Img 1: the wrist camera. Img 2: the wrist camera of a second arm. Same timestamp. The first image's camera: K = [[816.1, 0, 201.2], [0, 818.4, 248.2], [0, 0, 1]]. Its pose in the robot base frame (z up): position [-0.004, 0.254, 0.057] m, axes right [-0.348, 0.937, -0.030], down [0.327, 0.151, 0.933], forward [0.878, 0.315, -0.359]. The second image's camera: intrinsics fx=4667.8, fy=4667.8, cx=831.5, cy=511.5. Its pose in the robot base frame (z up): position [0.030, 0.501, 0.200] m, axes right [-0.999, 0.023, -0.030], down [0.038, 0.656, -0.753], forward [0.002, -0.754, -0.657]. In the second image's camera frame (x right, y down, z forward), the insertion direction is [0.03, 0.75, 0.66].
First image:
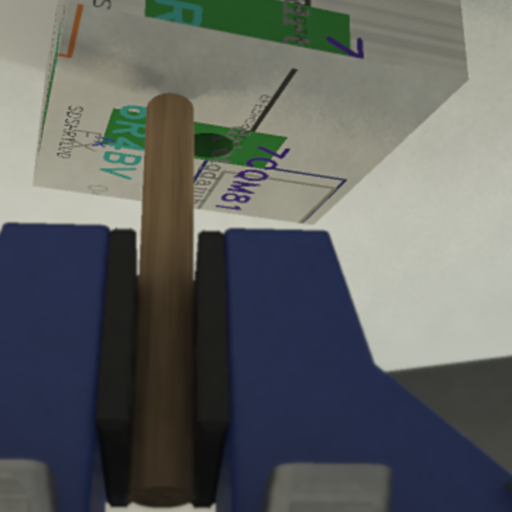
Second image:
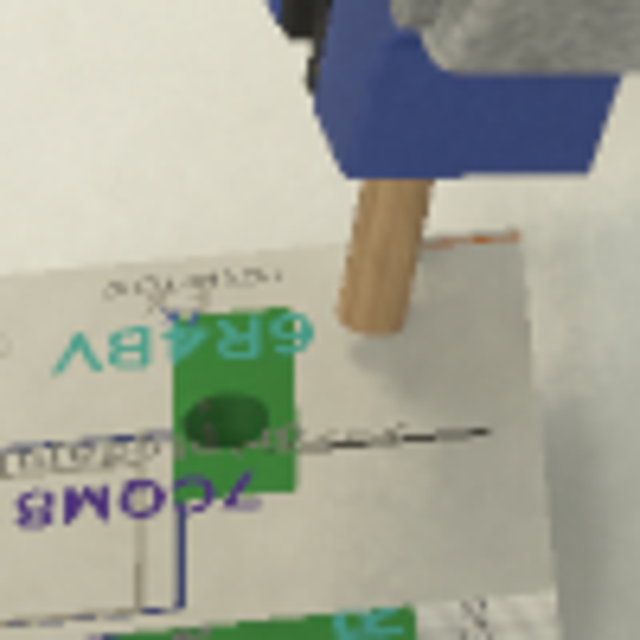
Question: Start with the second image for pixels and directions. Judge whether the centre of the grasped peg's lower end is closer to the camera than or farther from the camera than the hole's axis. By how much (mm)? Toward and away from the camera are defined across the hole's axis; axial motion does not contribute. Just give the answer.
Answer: 5.7 mm farther
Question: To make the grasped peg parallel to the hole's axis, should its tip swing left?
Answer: No
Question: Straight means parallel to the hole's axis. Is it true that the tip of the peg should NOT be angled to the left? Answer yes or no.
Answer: yes
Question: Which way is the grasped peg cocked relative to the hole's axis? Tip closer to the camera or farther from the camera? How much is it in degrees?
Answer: 1 deg closer
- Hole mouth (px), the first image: [208, 145]
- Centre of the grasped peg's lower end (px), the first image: [170, 110]
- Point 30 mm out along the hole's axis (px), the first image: [199, 437]
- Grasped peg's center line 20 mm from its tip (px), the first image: [165, 295]
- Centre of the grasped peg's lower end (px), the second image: [370, 316]
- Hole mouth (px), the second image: [225, 421]
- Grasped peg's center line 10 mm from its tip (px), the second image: [397, 185]
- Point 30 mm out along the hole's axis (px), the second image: [165, 21]
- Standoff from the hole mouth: 2.2 mm
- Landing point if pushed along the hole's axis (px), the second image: [374, 344]
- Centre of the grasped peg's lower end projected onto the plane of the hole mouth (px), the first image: [171, 89]
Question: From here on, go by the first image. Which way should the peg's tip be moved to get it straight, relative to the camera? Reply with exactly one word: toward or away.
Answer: toward
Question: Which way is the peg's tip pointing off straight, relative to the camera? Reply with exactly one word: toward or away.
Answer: away
